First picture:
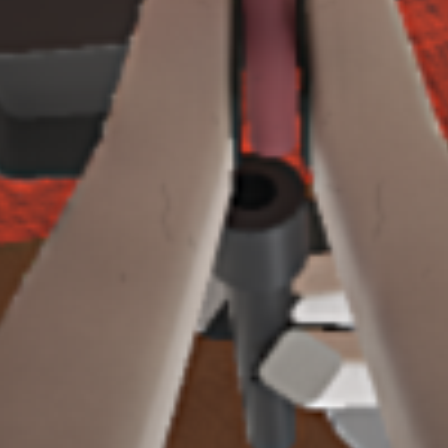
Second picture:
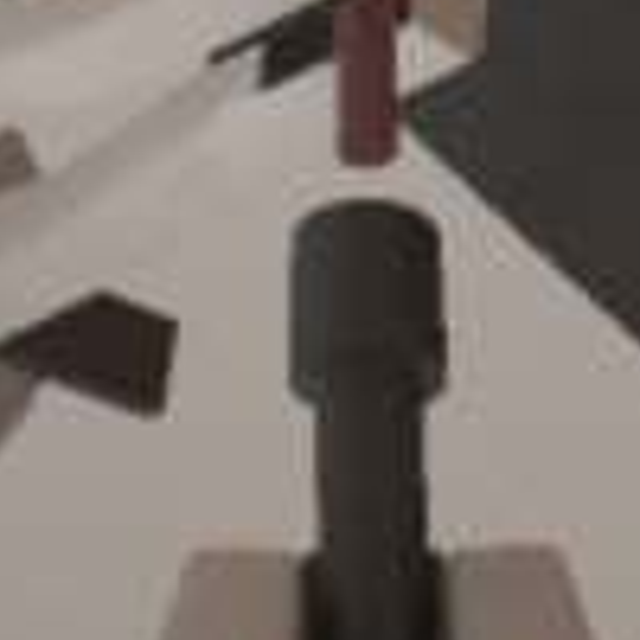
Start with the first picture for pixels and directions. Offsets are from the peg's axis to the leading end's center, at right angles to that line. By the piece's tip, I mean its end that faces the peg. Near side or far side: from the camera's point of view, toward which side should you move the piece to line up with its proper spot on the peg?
Far side

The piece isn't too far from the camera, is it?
No, it isn't.

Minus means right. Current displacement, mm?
3 mm

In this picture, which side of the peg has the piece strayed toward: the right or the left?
It has strayed toward the left.

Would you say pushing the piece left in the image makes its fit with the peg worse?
Yes

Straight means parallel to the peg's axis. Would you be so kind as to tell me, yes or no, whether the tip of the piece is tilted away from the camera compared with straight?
No
